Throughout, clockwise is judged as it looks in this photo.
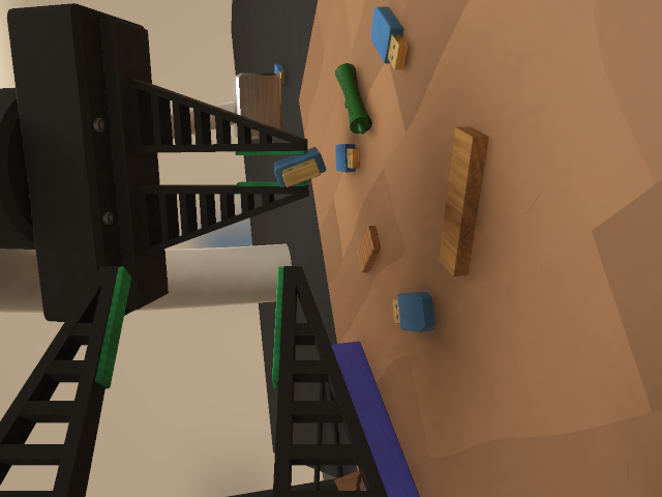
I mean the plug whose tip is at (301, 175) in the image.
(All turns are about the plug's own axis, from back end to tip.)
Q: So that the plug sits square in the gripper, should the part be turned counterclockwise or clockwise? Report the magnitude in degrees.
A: 19° clockwise

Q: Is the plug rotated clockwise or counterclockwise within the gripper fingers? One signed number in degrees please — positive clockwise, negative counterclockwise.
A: -19

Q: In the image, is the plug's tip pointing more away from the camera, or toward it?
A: Toward
